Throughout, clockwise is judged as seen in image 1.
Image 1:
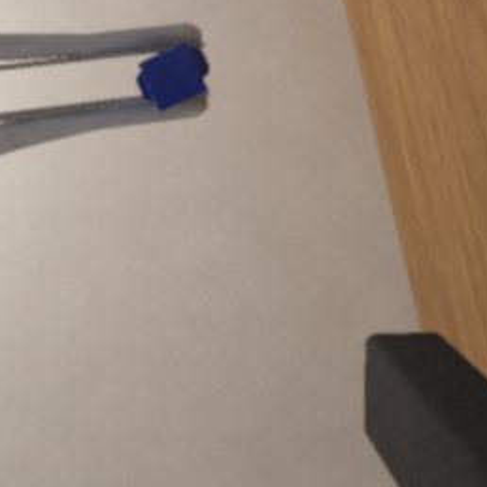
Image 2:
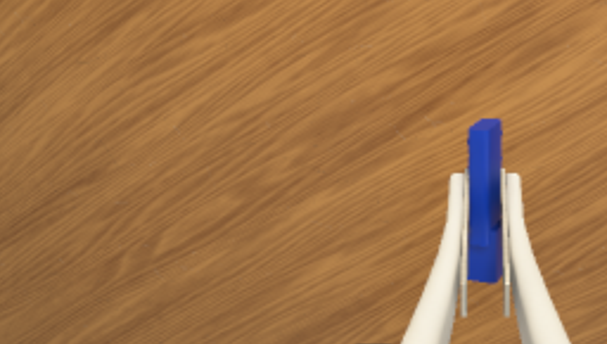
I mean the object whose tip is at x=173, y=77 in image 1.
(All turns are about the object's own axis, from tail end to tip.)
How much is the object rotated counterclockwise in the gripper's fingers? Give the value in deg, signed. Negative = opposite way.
+19
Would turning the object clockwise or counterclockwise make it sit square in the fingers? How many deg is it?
19° clockwise
